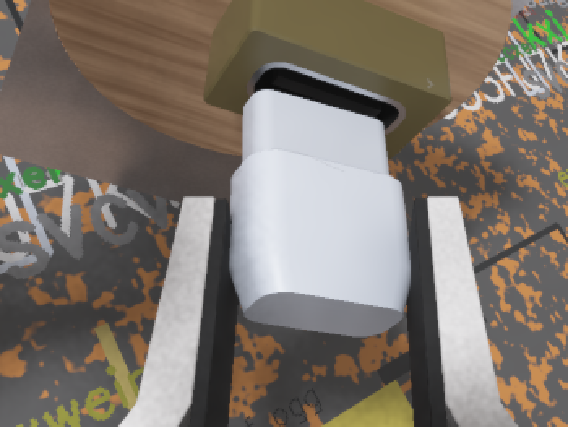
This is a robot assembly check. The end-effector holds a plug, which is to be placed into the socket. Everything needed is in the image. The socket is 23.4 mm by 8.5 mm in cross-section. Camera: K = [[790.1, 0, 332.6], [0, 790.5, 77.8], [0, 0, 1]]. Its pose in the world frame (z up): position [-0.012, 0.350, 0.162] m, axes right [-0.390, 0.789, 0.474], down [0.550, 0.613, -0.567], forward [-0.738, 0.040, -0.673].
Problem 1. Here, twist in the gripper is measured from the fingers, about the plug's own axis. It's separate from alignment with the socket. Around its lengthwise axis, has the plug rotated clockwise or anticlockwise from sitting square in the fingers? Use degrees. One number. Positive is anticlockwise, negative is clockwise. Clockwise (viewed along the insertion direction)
-29
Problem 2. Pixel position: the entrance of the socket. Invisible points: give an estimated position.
(327, 101)
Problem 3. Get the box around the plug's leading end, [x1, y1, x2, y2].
[237, 84, 389, 146]
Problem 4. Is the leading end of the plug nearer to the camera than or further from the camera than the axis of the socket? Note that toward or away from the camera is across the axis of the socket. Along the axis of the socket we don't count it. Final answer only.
further
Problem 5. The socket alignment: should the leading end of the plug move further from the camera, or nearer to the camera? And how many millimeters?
nearer, 1.7 mm
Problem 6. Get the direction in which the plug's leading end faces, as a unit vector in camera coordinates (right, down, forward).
[-0.06, -0.78, 0.62]
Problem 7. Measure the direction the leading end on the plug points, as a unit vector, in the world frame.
[-0.87, -0.50, 0.00]
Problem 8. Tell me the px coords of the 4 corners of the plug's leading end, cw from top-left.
(258, 84), (389, 121), (364, 146), (237, 113)
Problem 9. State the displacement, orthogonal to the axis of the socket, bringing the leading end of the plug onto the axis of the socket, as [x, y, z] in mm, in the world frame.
[-0.4, 0.8, 2.4]
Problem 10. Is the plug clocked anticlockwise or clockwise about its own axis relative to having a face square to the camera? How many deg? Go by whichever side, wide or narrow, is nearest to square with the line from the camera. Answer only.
clockwise, 29°
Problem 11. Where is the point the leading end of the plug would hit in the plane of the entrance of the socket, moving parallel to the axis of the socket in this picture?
(315, 108)
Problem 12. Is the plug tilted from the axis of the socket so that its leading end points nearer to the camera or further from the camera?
nearer
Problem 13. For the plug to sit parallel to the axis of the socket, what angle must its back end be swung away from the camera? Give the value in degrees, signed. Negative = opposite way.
-2
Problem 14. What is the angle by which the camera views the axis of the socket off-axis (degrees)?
52°
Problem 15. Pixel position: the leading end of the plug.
(314, 117)
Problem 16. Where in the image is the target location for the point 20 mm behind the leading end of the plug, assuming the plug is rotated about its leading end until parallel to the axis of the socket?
(312, 231)
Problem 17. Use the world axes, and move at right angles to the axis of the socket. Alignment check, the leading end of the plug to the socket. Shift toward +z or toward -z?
+z
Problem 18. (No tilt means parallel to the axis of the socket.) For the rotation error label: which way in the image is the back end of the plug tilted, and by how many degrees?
Right, 3°
